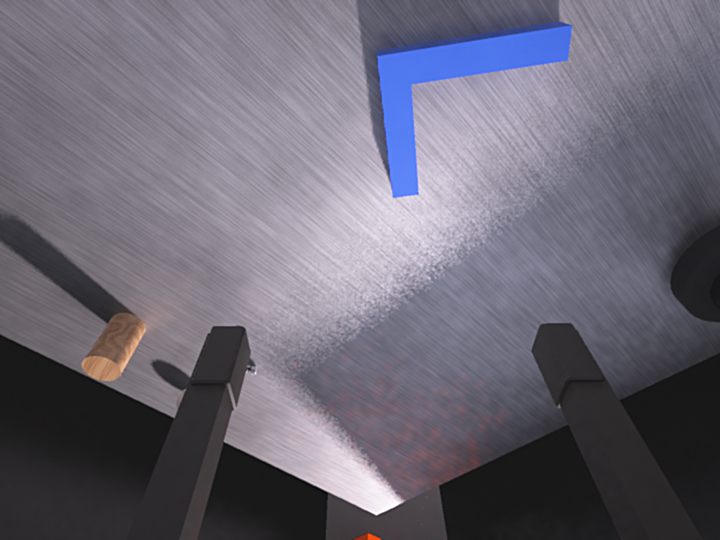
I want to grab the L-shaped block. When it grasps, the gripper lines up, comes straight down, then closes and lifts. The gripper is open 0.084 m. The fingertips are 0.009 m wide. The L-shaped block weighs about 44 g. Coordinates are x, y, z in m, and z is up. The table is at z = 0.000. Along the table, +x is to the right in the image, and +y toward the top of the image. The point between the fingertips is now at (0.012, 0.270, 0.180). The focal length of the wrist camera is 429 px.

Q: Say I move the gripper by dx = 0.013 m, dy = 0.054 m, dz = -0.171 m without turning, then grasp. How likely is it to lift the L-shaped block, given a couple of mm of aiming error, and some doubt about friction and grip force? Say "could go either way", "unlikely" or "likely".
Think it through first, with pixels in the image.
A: Open fingertips: (321, 41) and (476, 40)
Their height above the table: 0.009 m
Way in: a finger hits the L-shaped block at (479, 53).
Answer: unlikely

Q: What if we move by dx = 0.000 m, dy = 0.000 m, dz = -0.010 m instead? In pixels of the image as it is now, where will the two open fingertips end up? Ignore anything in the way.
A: (255, 317) and (523, 314)

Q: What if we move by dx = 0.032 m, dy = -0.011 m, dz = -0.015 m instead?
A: (356, 329) and (605, 327)

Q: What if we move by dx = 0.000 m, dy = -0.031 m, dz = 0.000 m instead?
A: (262, 406) and (512, 404)

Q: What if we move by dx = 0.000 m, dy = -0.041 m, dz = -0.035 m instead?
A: (280, 349) and (482, 347)

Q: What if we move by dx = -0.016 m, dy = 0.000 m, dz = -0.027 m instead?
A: (217, 284) and (461, 282)

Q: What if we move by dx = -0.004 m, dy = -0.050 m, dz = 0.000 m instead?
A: (258, 438) and (490, 436)

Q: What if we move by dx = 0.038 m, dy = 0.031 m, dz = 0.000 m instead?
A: (381, 252) and (713, 249)

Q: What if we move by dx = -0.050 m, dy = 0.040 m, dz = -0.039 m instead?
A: (91, 159) and (361, 157)
